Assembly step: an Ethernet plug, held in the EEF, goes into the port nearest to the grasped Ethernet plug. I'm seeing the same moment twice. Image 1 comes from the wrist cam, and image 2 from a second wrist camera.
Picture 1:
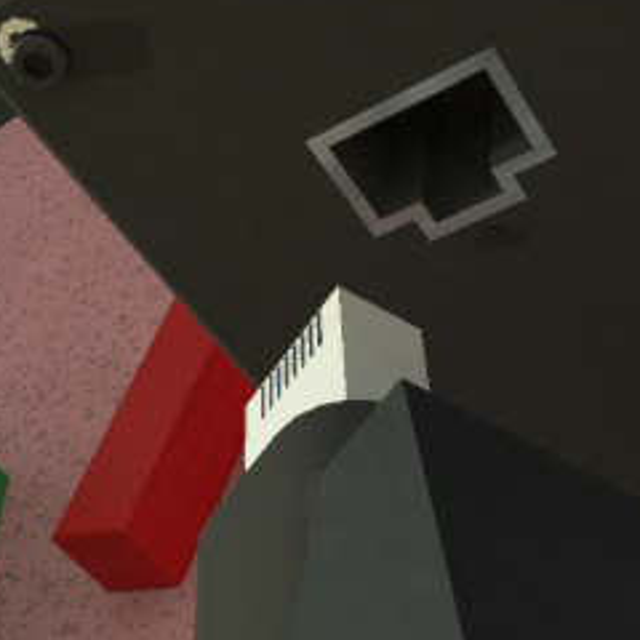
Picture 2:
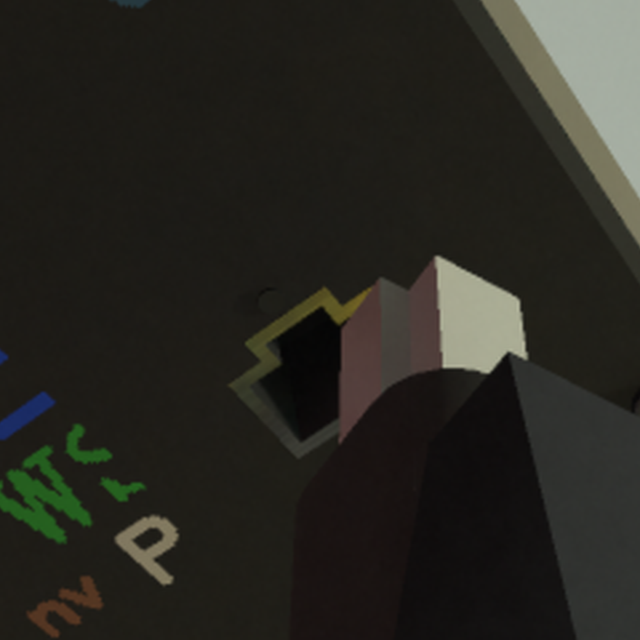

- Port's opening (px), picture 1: [430, 147]
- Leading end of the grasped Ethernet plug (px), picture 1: [331, 366]
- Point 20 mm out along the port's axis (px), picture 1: [410, 344]
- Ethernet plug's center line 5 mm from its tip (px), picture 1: [334, 412]
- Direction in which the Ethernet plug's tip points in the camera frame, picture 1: [0.01, -0.69, 0.73]
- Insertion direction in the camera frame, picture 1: [0.14, -0.75, 0.64]
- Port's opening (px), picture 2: [336, 374]
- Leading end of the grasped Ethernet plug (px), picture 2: [429, 335]
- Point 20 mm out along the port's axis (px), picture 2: [370, 530]
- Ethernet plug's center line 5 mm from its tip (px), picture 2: [432, 381]
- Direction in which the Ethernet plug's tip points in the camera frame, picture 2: [0.01, -0.69, 0.73]
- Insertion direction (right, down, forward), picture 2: [-0.12, -0.60, 0.79]
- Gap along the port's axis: 11.8 mm
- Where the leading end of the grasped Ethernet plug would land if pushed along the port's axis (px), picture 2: [402, 255]
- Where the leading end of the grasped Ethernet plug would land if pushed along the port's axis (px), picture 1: [347, 257]

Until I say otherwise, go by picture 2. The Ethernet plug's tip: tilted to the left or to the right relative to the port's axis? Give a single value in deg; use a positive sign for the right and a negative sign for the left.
+9

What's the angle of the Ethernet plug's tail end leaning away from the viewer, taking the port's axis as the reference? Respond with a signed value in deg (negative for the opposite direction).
+4

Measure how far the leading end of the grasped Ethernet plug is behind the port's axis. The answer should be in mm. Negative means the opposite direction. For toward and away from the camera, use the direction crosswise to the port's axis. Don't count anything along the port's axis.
-8.5

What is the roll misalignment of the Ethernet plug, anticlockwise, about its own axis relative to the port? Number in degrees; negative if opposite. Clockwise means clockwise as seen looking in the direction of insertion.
+24

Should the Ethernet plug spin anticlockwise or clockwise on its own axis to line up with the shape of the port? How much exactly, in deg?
24 deg clockwise
